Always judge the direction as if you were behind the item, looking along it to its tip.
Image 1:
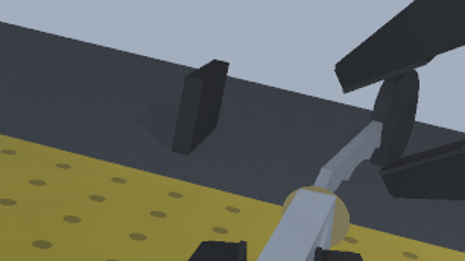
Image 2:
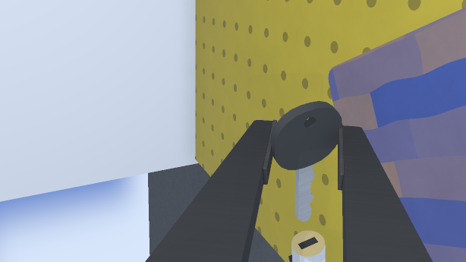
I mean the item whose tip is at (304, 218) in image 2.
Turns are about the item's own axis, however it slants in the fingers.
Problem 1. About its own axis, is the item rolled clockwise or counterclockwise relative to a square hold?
Counterclockwise

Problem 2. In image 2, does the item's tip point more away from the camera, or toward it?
Away

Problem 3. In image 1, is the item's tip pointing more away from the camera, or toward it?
Toward

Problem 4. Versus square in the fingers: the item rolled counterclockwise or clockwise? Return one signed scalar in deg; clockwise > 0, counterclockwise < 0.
-31
